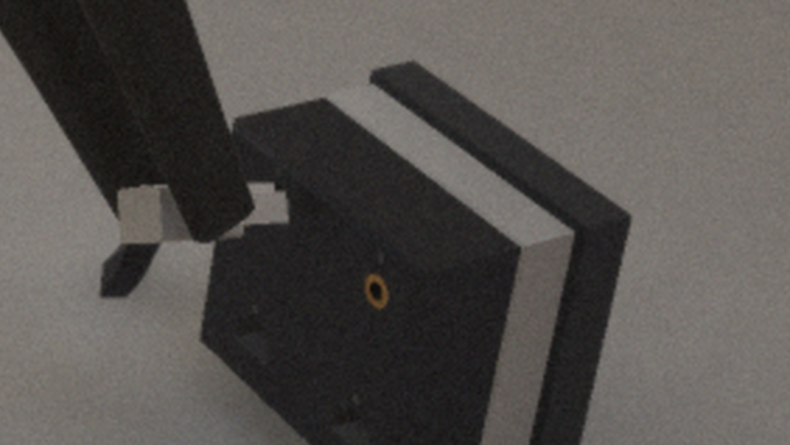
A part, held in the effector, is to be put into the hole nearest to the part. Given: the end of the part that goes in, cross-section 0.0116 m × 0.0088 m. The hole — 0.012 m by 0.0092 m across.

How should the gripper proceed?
Tilt the part's back end 8 degrees toward the bottom of the picture and 11 degrees to the far side, pivoting on its tip. Turn it 32 degrees clockwise, as seen from its back end. Shift the part 7.4 mm to the far side. Then guide it straight in.
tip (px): (269,208)
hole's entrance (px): (273,204)
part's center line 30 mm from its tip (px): (170,213)
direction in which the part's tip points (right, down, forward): [0.78, 0.08, 0.62]
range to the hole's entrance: 56.3 cm
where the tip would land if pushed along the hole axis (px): (292,202)
